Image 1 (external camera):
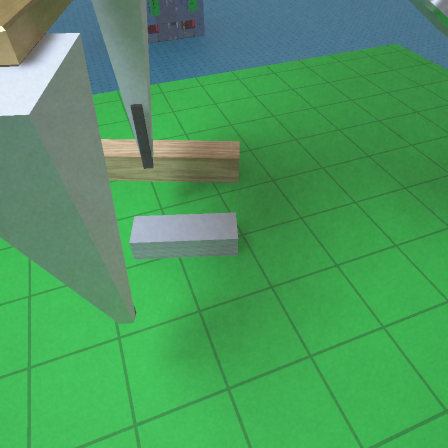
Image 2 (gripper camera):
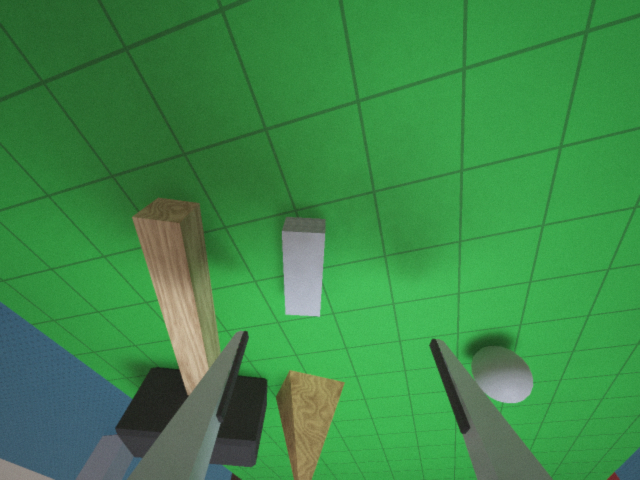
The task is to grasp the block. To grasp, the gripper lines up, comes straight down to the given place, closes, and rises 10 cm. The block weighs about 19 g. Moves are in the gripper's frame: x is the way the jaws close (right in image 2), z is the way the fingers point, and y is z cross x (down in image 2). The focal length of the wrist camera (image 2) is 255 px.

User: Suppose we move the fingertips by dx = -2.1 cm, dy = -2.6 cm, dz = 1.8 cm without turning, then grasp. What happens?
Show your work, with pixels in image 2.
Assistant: Open fingertips: [213, 274] and [393, 281]
Their height above the table: 2.1 cm
Way in: clear.
Between the pads: nothing. They close 0.6 cm short of it.
Answer: The fingers miss it, and close on air.

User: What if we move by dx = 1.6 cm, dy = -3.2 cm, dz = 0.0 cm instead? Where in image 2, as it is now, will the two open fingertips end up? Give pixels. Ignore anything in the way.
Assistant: [274, 292] and [483, 300]

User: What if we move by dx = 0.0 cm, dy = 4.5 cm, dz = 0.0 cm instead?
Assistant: [257, 378] and [411, 385]
